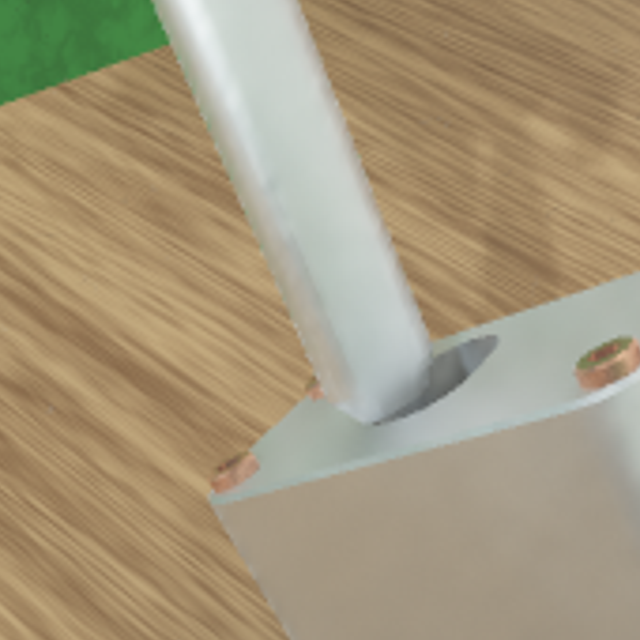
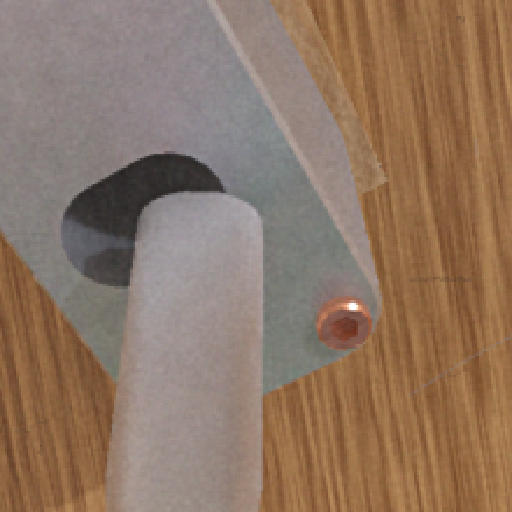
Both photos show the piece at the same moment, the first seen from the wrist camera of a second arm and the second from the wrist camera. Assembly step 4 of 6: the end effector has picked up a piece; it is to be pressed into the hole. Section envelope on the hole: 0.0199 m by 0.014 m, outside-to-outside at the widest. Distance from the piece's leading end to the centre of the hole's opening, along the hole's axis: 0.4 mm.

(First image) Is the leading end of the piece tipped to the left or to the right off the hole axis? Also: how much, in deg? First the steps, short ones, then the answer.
Leading end at [393, 406]
30 mm back along its center line: [284, 143]
If it were straight, that would be at [268, 152]
The difference has a component of 18.8 px to the right
At about 9.64 px/mm, that's 18.8 / 9.64 = 2.0 mm
Its rear end leans asin(2.0 / 30) = 4° that way, so its leading end points to the left
=> 4 deg left
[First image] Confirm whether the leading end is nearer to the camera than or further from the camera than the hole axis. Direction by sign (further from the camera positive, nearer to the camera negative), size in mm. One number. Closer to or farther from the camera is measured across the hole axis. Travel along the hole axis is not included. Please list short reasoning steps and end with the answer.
The first image: leading end at [393, 406], hole at [433, 379]
The second image: leading end at [201, 210], hole at [143, 222]
Let g be the gap along the axis, d the offset away from the first image's camera, and s the offset to the right in the first image
s ≈ -5.5 mm
In the first image it looks -0.5 mm out along the axis: 0.97 g + 0.25 d = -0.5
In the second image it looks -1.2 mm out along the axis: 0.49 g + 0.82 d - 0.3 s = -1.2
Solving: g = 0.4 mm, d = -3.7 mm
=> -3.7
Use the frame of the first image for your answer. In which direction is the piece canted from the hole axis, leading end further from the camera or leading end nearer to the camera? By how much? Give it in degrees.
1 deg nearer
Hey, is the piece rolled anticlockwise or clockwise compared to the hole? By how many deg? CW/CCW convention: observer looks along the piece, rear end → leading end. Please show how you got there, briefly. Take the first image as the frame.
Across its leading end, its midline runs from [364, 423] to [422, 389]
Matched to the hole, that would run from [375, 422] to [411, 391]
So it's rolled about 31° clockwise
=> 31 deg clockwise
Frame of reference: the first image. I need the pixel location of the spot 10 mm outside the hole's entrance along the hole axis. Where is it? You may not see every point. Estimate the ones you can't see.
[396, 300]
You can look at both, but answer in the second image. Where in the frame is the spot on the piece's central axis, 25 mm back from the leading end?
[192, 335]
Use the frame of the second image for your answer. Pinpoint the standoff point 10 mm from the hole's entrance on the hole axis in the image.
[144, 269]
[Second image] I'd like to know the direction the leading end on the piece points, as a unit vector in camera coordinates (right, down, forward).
[0.06, -0.68, 0.73]
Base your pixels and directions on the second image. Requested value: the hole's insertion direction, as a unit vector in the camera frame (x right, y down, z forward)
[0.00, -0.68, 0.74]
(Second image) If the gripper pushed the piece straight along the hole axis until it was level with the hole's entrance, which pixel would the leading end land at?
[200, 208]
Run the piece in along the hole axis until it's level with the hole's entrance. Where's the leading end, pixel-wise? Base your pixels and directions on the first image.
[395, 409]
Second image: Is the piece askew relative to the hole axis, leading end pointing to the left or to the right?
Right
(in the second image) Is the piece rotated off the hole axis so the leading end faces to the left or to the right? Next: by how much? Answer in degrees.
4 deg right
